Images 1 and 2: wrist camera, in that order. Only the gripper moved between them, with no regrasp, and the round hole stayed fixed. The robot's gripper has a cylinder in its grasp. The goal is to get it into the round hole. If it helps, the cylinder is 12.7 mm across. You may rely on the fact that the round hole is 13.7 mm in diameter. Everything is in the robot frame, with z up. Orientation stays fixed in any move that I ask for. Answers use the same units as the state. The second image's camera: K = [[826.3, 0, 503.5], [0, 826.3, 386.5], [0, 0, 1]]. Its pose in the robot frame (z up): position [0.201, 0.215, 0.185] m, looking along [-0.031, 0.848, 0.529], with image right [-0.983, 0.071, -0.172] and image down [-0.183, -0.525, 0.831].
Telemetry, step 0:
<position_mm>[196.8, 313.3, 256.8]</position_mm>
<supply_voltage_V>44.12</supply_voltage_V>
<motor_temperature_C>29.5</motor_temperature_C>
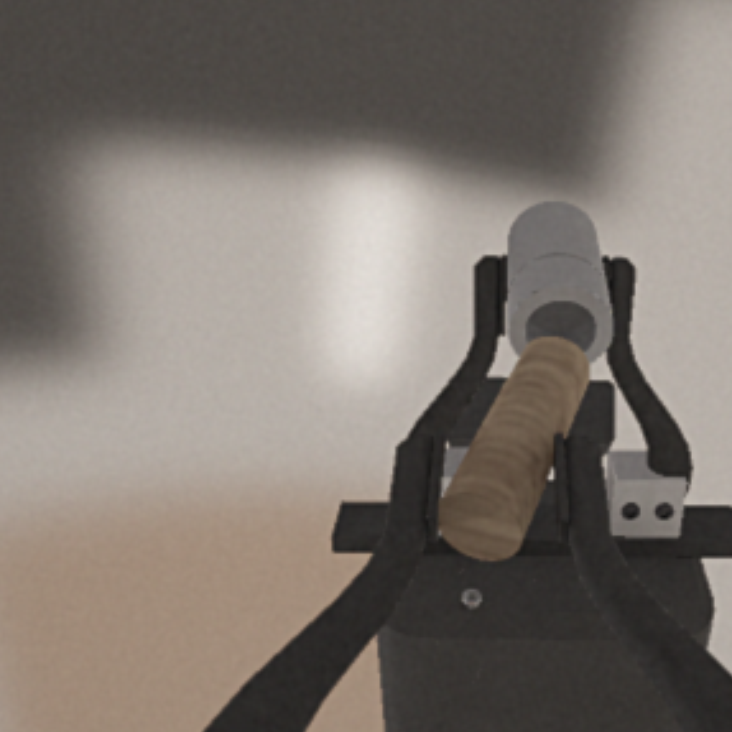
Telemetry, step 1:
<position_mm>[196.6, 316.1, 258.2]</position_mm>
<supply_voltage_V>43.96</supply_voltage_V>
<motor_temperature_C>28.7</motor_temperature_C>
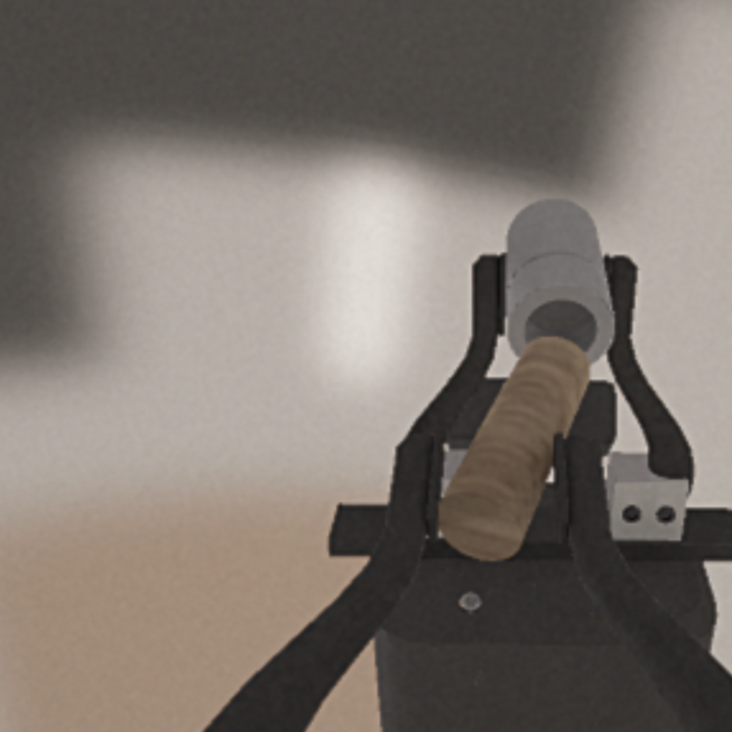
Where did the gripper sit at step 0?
[196.8, 313.3, 256.8]
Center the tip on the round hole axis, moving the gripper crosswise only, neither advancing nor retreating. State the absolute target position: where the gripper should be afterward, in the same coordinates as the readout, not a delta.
[195.2, 316.2, 257.6]
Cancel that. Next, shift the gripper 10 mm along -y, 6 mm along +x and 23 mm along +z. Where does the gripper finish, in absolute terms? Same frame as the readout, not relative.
[202.6, 306.1, 281.2]
